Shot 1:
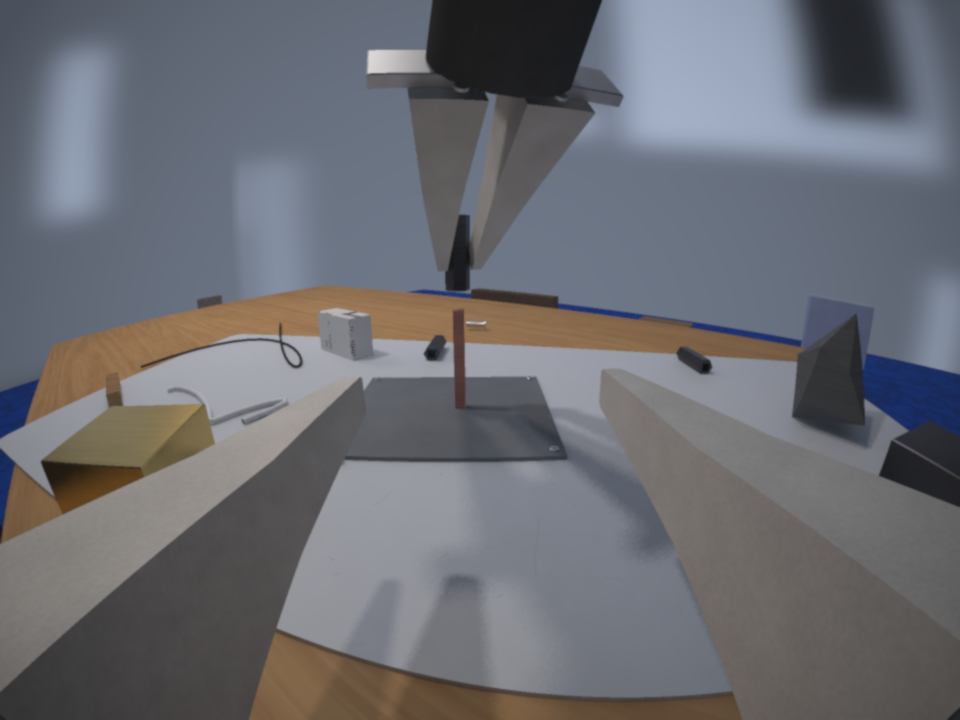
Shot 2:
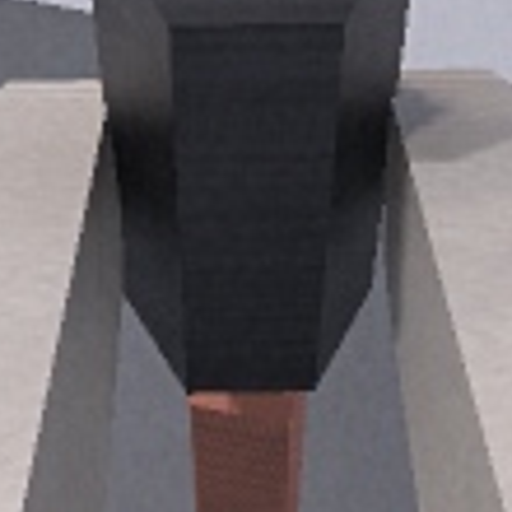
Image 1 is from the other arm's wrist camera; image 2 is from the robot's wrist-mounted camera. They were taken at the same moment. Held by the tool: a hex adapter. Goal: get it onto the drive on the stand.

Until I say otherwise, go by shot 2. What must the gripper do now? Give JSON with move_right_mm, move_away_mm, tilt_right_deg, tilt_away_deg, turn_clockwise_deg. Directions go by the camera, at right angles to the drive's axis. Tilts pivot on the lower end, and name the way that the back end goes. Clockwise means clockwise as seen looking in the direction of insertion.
{"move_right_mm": 0.1, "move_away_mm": -0.1, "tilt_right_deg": 0, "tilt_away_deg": 0, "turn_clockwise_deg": 14}
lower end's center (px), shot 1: (457, 290)
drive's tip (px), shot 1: (458, 309)
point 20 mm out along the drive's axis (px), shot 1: (457, 273)
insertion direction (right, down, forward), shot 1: [0.00, 0.96, 0.29]
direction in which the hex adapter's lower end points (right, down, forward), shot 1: [0.00, 0.96, 0.29]
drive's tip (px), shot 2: (249, 365)
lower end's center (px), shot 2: (247, 292)
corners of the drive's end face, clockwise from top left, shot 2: (210, 307), (311, 328), (290, 425), (186, 403)
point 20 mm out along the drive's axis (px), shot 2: (250, 227)
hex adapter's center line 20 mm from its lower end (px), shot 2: (249, 132)
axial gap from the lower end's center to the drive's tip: 0.0109 m
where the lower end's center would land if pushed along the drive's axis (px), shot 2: (247, 363)
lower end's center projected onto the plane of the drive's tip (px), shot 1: (458, 309)
